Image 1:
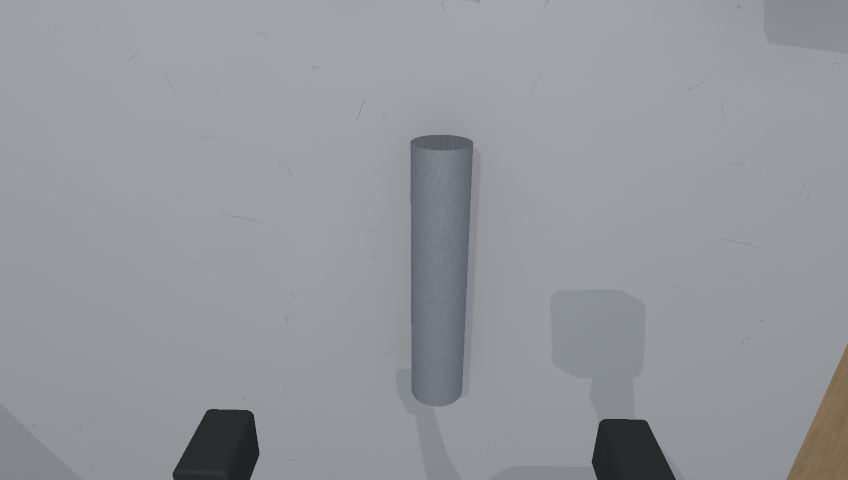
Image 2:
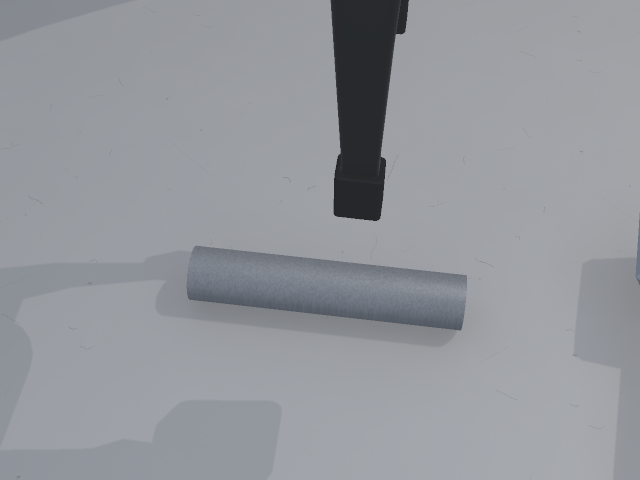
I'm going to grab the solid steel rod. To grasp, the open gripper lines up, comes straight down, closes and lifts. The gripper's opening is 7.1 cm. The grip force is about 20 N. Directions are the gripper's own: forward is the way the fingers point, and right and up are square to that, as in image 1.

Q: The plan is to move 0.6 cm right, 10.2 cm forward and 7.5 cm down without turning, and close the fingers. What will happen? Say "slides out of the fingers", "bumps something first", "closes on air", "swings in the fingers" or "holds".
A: closes on air

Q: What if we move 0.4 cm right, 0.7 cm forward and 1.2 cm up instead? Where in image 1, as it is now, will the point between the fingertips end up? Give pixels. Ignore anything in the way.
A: [446, 371]

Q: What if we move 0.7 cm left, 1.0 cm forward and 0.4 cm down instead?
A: [395, 415]

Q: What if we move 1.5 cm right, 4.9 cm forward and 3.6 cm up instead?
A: [488, 196]
